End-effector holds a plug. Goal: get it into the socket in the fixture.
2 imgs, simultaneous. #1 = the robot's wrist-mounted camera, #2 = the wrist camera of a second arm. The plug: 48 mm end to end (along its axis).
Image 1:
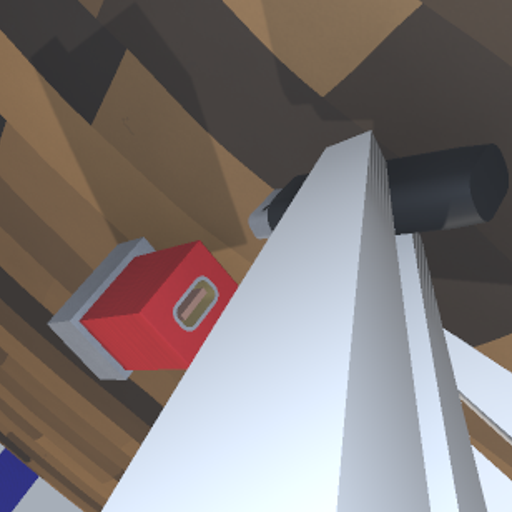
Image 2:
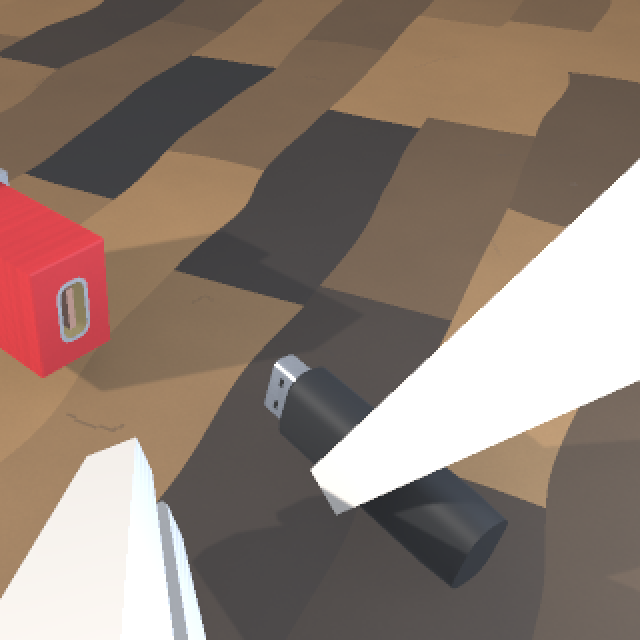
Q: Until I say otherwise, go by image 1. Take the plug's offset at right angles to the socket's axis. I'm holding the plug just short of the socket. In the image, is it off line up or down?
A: up
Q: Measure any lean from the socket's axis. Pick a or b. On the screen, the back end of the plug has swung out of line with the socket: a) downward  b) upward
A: a
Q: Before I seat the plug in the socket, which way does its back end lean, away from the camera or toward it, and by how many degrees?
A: Away from the camera, by 8 degrees.
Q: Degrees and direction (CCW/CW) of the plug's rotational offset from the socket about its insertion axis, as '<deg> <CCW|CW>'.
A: 6 CW
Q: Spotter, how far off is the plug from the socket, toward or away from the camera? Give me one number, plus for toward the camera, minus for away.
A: +5.4 mm
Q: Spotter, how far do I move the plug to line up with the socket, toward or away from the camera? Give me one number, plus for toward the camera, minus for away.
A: -5.4 mm
